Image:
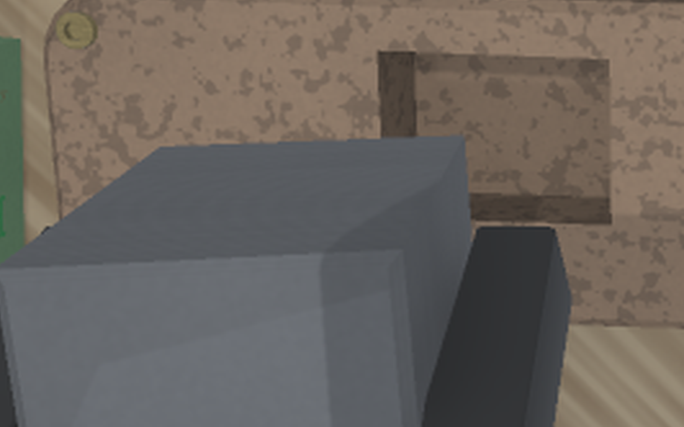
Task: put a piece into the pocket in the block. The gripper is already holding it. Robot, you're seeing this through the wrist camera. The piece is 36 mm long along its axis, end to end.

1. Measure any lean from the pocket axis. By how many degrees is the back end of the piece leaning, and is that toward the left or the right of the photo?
10°, toward the right.
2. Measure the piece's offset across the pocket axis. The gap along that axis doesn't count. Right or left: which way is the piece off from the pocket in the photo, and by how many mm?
Left, 5.3 mm
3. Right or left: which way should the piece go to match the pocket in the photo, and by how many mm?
Right, 5.3 mm
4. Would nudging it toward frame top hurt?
No
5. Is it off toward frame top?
No
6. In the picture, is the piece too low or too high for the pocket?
It's too low in the picture.
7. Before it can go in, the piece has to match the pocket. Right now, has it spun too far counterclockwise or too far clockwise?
counterclockwise
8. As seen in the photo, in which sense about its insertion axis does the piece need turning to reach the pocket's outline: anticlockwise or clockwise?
clockwise
